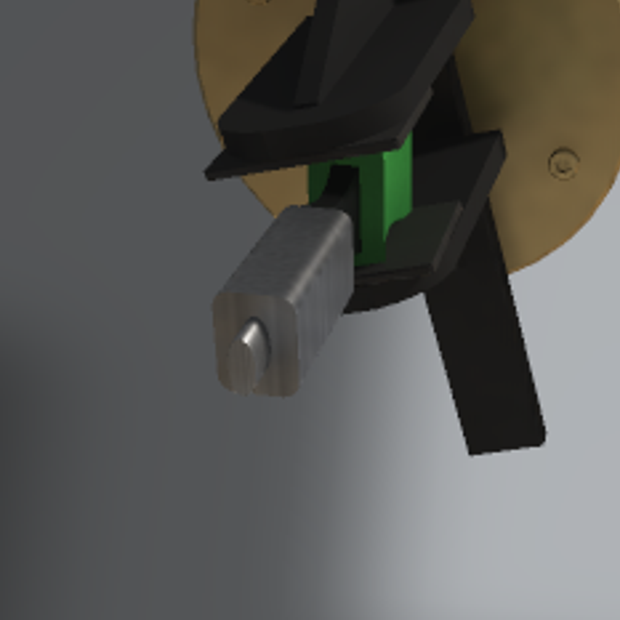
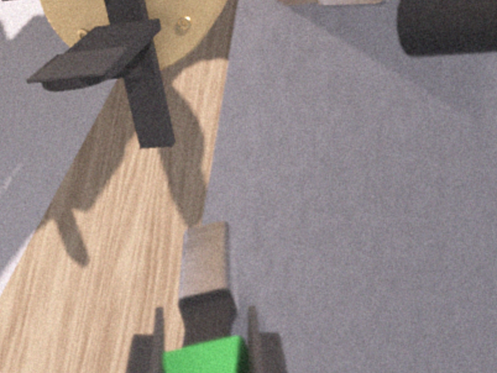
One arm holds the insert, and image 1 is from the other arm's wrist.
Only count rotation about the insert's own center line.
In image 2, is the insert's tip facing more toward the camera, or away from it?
Away
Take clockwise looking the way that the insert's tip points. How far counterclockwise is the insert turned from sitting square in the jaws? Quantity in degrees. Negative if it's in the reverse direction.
+15
